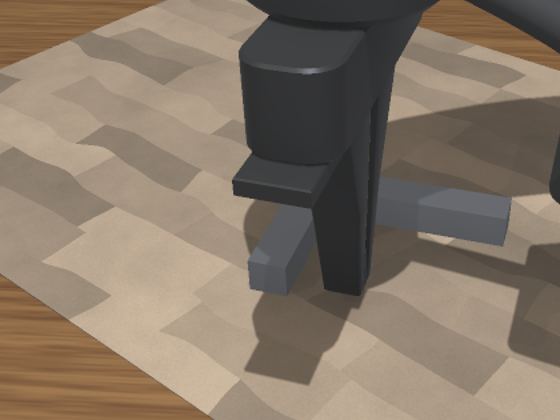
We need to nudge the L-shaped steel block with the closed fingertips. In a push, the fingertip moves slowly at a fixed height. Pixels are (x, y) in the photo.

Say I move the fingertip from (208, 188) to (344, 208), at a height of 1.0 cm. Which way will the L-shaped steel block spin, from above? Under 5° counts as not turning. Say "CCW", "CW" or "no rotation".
no rotation
